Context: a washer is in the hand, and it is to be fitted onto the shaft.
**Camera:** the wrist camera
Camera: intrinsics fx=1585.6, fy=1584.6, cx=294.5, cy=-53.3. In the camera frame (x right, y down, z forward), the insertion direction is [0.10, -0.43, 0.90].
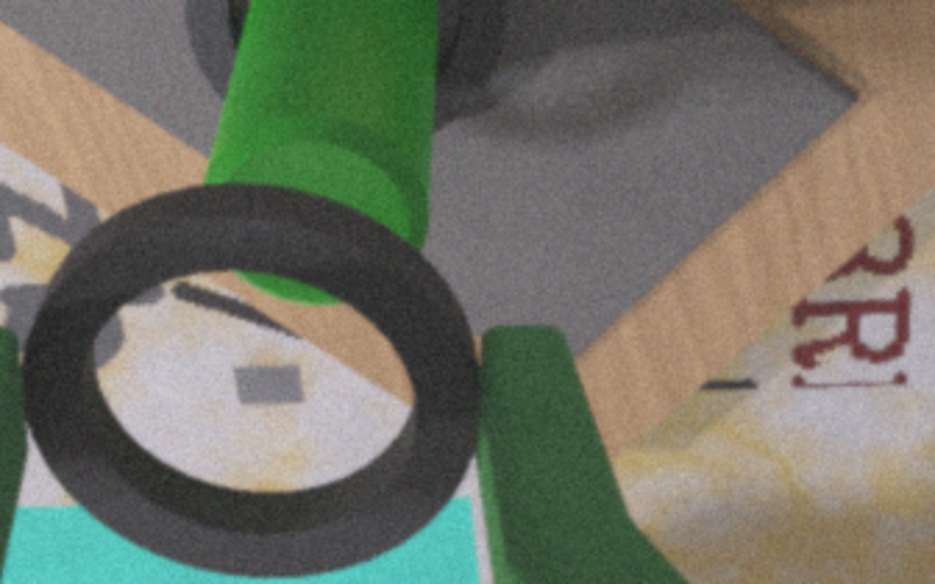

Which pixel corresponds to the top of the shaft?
[312, 224]
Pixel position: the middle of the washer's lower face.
[254, 368]
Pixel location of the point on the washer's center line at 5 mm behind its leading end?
[248, 404]
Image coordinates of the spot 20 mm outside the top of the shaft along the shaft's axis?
[293, 350]
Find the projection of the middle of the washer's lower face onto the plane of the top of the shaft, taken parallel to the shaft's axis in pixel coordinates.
[277, 240]
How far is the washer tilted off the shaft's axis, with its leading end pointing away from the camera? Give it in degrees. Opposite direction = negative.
0
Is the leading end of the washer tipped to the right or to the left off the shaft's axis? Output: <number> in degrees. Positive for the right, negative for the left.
0
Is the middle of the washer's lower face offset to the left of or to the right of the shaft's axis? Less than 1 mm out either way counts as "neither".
left
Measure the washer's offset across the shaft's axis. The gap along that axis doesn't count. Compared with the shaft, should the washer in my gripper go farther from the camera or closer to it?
It should go closer to the camera.
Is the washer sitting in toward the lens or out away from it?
out
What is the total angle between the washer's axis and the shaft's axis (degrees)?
0°
